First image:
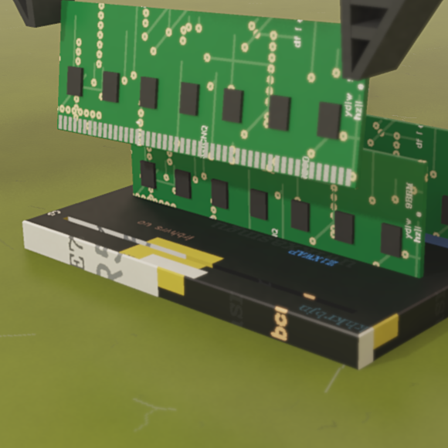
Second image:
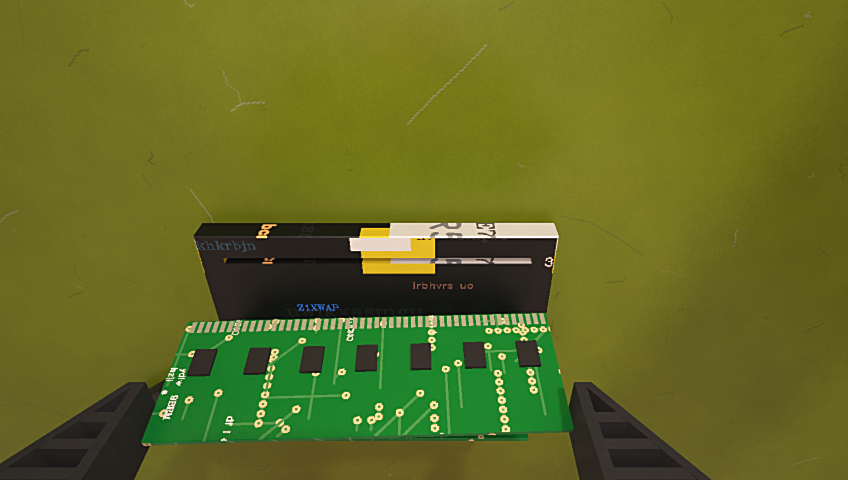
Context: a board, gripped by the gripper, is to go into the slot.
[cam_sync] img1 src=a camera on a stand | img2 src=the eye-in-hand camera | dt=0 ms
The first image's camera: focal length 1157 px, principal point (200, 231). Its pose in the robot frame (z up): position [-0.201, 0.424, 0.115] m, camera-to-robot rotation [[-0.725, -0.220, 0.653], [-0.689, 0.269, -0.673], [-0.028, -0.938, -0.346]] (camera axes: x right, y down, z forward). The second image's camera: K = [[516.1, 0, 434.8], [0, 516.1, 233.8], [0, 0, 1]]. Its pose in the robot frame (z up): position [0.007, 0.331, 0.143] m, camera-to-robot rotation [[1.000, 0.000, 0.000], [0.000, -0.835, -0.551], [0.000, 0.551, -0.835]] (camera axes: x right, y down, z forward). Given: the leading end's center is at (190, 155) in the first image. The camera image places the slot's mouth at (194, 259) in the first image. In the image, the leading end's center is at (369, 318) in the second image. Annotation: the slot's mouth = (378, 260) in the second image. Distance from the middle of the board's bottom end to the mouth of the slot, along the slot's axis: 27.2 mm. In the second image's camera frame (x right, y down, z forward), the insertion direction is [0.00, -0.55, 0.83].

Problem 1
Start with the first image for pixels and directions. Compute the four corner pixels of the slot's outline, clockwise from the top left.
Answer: (67, 220), (73, 218), (350, 308), (344, 311)

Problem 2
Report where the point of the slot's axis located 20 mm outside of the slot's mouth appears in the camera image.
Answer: (191, 183)

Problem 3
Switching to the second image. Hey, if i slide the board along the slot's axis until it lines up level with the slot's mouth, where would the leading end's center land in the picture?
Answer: (378, 260)

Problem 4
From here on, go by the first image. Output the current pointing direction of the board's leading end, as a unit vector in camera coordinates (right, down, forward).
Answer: [-0.06, 0.98, 0.21]

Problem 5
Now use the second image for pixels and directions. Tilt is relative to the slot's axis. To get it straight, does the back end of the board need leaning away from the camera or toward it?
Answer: Toward the camera

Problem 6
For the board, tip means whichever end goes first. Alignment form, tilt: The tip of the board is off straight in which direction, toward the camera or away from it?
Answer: The tip is off straight by 9.0° toward the camera.

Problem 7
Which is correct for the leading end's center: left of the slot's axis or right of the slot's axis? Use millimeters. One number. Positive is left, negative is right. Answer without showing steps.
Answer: 0.0

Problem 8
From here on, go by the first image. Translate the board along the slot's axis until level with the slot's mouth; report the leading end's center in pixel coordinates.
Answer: (194, 259)

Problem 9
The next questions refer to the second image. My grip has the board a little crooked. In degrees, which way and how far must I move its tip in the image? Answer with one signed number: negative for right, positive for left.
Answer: -3.6°

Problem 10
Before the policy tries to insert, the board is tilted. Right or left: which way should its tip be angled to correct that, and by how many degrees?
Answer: Right, 3.6 degrees

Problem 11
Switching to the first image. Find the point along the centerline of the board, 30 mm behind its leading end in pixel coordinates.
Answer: (198, 30)

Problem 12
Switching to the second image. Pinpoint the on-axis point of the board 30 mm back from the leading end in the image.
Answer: (361, 419)

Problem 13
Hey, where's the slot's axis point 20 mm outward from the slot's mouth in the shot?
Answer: (371, 301)
